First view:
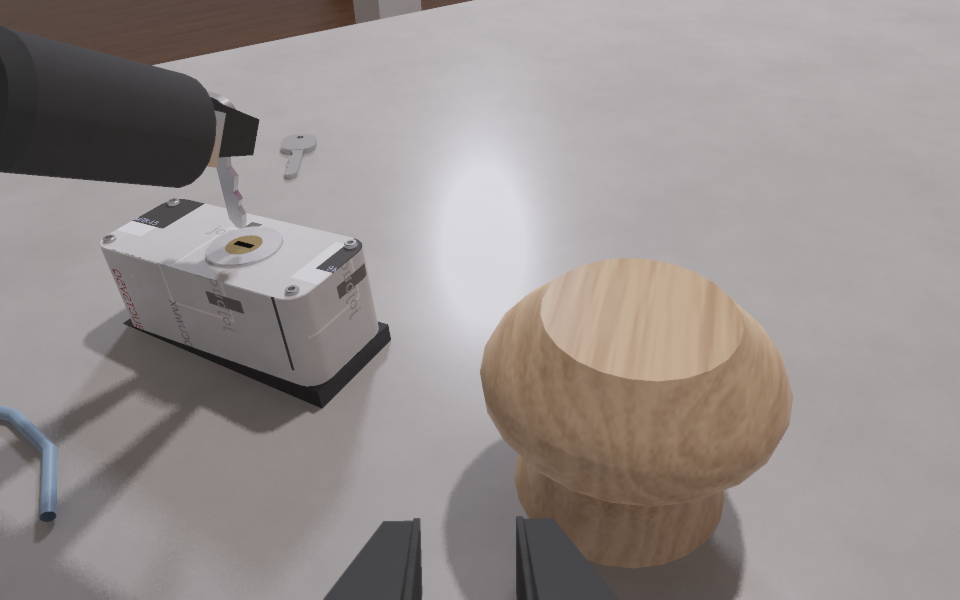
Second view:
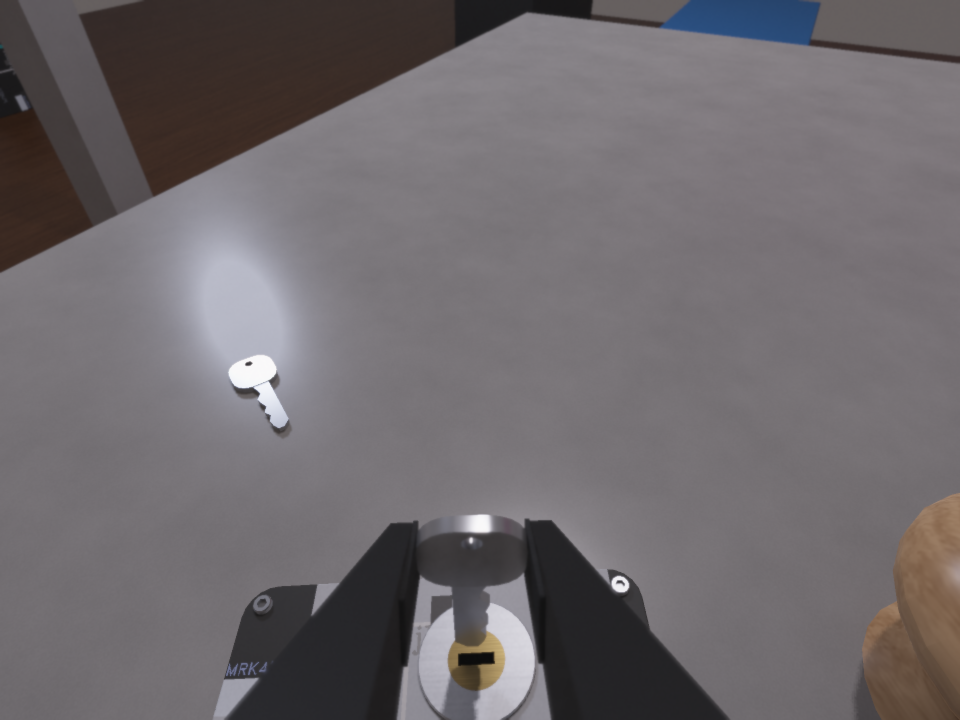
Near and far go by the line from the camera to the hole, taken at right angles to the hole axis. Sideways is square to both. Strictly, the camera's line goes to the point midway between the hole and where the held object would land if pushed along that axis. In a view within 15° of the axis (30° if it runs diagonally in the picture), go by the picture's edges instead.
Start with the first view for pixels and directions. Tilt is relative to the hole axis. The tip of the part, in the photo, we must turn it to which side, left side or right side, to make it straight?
right
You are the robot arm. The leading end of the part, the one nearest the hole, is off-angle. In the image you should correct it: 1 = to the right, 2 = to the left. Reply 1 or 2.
1
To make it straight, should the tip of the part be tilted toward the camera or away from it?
The tip should be tilted 3° toward the camera.
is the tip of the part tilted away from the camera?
yes
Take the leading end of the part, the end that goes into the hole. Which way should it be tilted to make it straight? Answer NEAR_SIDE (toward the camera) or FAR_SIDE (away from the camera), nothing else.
NEAR_SIDE
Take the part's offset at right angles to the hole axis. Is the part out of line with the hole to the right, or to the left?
right
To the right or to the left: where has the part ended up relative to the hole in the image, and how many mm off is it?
To the right, 1 mm
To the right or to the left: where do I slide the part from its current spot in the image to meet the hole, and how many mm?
To the left, 1 mm
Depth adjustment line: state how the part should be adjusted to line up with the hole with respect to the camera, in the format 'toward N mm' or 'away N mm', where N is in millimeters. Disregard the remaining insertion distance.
toward 1 mm
